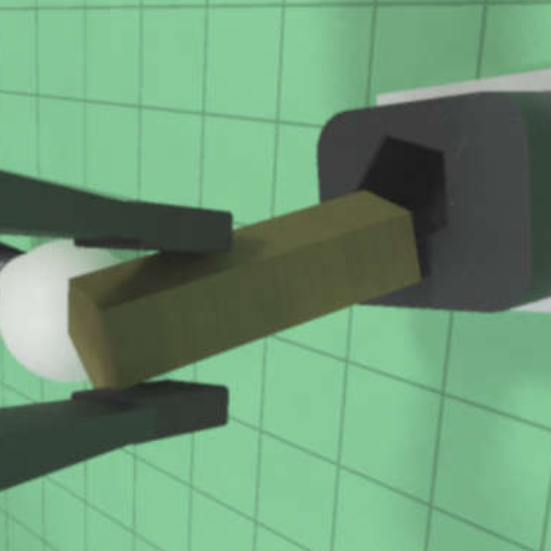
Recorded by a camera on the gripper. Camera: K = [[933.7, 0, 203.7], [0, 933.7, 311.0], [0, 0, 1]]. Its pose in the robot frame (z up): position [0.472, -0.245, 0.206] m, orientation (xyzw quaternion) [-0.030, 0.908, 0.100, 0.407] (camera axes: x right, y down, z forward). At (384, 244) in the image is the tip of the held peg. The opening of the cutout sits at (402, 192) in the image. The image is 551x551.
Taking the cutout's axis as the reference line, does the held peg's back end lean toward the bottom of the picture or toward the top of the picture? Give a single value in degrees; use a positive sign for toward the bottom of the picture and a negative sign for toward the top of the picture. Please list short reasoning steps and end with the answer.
Leading end at (384, 244)
50 mm back along its center line: (191, 308)
If it were straight, that would be at (220, 273)
The difference has a component of 33.1 px toward the bottom of the picture
At about 5.12 px/mm, that's 33.1 / 5.12 = 6.5 mm
Its back end leans asin(6.5 / 50) = 7° that way, so its leading end points toward the top of the picture
Answer: 7
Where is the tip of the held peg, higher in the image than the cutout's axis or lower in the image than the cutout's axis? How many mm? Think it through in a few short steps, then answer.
Leading end at (384, 244), cutout at (402, 192)
Gap along the axis ≈ 3.2 mm
Pushed straight in, it lands at (393, 242)
Its miss has a component of 48.0 px toward the bottom of the picture
Scale that way ≈ 4.48 px/mm
Offset = 48.0 / 4.48 = 10.7 mm
Answer: lower, 10.7 mm
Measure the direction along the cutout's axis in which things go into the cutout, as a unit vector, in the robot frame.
[0.00, 0.00, -1.00]
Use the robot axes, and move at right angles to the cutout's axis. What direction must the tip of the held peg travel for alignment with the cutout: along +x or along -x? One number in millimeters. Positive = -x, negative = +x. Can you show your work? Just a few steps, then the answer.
Move toward the bottom of the picture ≈ -10.7 mm, along [-0.18, 0.98, 0.00]
Move to the far side ≈ -4.4 mm, along [0.98, 0.18, 0.00]
x: -10.7 × -0.18 + -4.4 × 0.98 = -2.4 mm
Answer: 2.4
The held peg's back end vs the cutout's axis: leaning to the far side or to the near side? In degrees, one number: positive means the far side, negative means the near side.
15
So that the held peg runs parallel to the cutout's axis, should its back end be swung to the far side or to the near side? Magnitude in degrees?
near side, 15 deg
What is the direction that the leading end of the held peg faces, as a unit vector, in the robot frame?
[-0.22, -0.17, -0.96]
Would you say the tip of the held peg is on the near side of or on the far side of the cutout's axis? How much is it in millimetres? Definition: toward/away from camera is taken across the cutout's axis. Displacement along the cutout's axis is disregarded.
far side, 4.4 mm
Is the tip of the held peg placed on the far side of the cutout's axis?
yes
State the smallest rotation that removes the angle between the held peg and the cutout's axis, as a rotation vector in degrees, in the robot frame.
[10, -13, 0]
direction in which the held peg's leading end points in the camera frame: [0.86, -0.29, 0.42]
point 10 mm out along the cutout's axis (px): (374, 196)
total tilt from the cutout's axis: 16 deg
